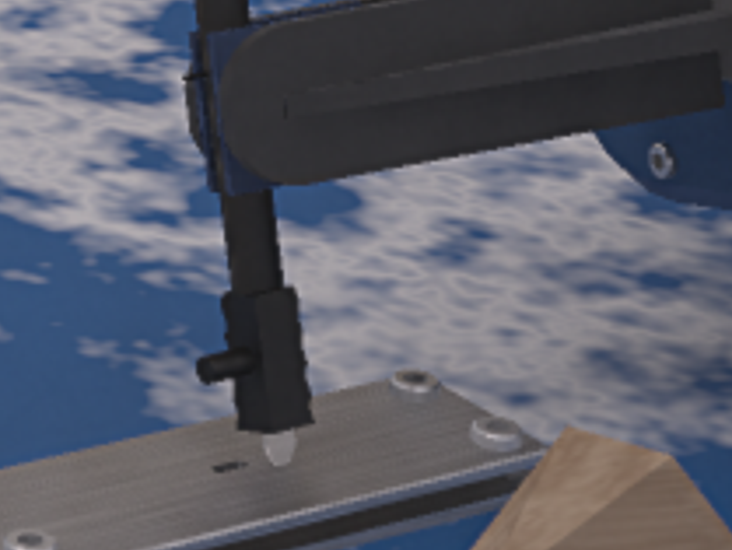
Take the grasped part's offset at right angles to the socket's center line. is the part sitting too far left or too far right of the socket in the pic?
too far right
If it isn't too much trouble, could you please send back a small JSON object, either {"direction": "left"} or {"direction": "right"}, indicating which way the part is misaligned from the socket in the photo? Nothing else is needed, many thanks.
{"direction": "right"}
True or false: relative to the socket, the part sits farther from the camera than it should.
True
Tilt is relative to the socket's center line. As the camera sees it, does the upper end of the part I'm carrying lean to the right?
No
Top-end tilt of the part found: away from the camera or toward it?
The top end is tilted 12.4° away from the camera.
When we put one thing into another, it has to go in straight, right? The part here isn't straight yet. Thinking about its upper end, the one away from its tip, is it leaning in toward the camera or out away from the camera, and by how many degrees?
Out away from the camera, 12.4 degrees.
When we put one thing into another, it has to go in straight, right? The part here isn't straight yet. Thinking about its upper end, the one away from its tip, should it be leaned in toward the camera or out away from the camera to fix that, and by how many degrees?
In toward the camera, 12.4 degrees.
